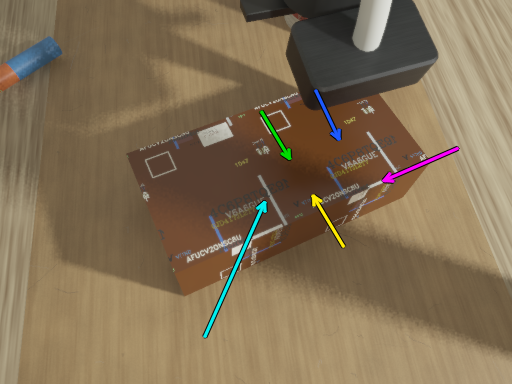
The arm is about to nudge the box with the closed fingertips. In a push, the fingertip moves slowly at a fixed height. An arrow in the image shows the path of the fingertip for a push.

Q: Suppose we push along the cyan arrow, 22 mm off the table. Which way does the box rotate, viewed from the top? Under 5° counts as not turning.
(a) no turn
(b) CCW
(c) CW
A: c
